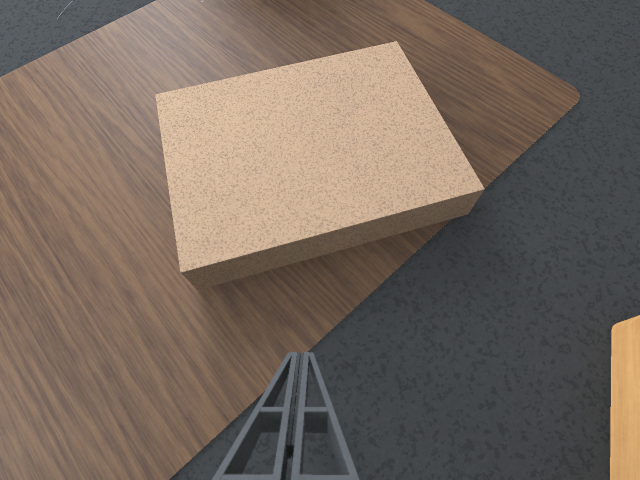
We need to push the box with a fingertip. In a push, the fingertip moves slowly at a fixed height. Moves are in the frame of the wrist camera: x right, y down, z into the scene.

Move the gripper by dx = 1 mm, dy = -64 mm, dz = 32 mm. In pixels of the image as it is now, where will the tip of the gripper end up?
(307, 196)

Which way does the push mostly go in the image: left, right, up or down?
up

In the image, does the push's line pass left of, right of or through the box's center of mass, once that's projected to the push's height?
Through it

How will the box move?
It slides along with almost no turn.

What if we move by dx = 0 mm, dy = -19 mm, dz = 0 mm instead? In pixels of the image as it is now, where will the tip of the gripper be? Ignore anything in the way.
(300, 307)

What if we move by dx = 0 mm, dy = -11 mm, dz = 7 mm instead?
(301, 323)

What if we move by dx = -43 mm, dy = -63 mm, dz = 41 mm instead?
(215, 201)

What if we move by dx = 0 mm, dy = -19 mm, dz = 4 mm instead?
(301, 305)

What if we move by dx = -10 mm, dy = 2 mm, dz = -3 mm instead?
(274, 366)

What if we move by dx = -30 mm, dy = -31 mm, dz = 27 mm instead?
(237, 268)
